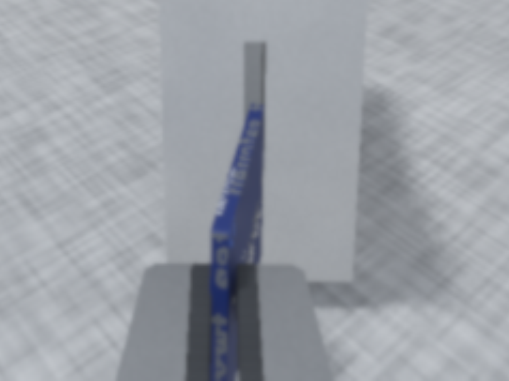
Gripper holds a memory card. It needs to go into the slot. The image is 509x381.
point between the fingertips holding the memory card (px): (224, 278)
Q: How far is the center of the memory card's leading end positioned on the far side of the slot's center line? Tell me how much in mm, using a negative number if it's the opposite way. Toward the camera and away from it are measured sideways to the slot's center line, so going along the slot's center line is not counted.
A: 4.6
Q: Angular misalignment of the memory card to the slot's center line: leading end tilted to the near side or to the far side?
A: far side
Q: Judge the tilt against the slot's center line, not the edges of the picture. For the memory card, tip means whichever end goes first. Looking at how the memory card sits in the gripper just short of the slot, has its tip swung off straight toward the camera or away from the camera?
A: Its tip has swung 10° away from the camera.
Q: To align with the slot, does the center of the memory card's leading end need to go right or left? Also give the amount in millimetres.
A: 0.4 mm right
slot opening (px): (254, 112)
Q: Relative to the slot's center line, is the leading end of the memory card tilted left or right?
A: right
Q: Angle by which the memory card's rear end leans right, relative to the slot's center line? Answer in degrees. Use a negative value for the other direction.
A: -9
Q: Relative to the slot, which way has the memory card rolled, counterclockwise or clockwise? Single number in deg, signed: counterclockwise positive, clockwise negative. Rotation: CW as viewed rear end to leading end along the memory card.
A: 0
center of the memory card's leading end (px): (256, 179)
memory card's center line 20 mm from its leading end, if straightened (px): (263, 286)
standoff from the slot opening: 10.3 mm
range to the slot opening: 12.9 cm
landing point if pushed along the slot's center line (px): (253, 136)
